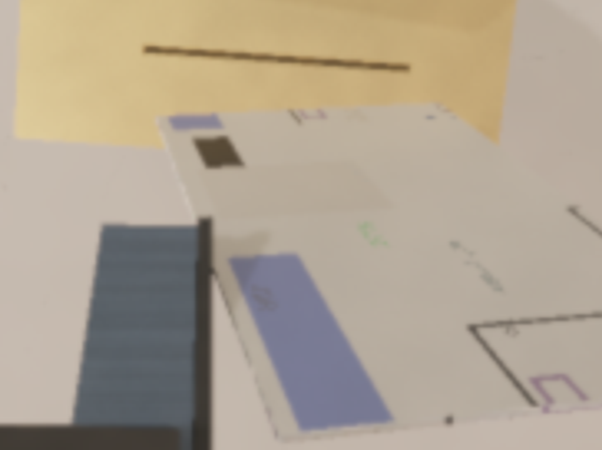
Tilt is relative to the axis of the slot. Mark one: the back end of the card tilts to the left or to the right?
right

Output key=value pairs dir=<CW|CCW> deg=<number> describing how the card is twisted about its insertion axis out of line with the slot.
dir=CCW deg=3.5

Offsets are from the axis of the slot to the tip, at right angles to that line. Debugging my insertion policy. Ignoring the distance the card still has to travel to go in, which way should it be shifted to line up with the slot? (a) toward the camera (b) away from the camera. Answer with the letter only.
a

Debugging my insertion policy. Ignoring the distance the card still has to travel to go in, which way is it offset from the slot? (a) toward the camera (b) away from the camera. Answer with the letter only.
b

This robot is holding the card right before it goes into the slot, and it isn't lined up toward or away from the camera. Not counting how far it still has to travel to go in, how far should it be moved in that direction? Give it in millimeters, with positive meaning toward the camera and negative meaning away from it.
+5.3 mm

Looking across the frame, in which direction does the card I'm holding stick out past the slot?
To the right.

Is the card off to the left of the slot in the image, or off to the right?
It's off to the right.

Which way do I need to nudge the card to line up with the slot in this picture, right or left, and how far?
Left, 1.4 mm

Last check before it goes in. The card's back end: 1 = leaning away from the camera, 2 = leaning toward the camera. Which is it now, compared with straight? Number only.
1

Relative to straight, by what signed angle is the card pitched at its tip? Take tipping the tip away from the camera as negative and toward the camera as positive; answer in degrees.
+3.7°
